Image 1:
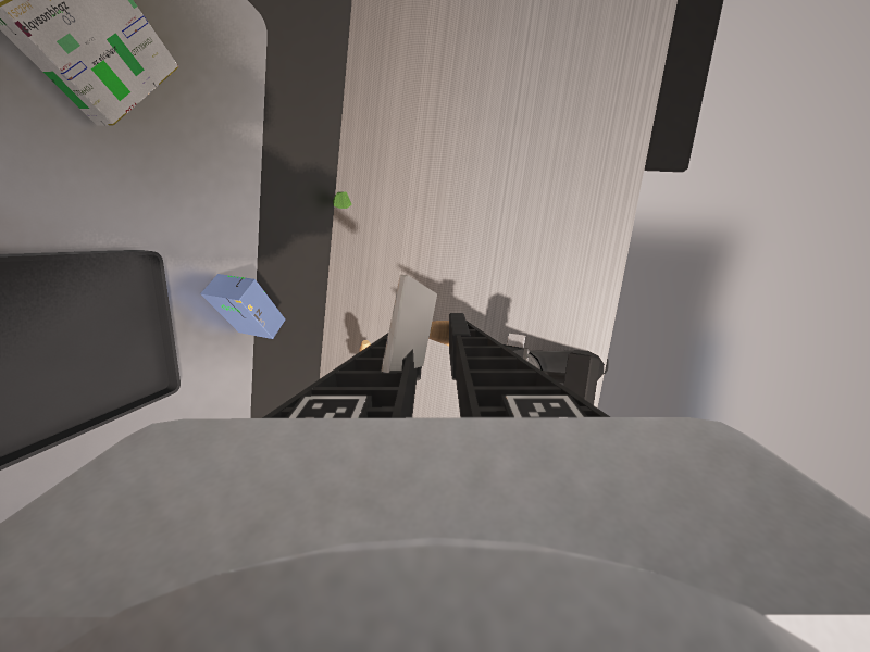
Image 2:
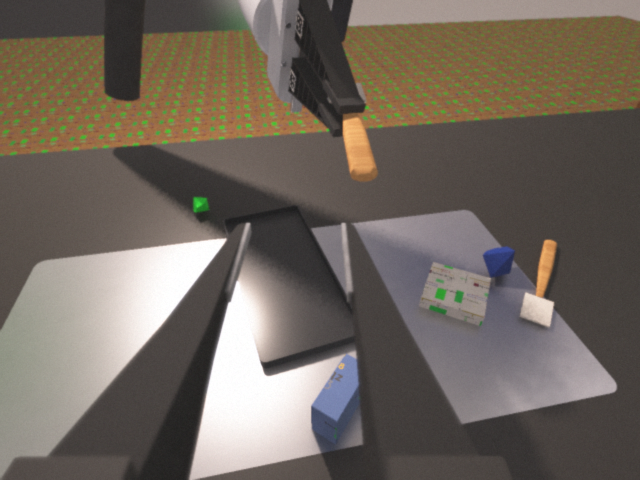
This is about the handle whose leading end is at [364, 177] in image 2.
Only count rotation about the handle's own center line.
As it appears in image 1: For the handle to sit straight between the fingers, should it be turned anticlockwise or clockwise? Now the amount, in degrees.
Anticlockwise, 11°
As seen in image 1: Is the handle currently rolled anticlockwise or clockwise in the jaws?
Clockwise
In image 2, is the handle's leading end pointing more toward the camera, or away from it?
Toward
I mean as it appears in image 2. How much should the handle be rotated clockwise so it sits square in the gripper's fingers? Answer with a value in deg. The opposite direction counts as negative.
11
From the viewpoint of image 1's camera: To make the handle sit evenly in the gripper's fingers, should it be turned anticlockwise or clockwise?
Anticlockwise
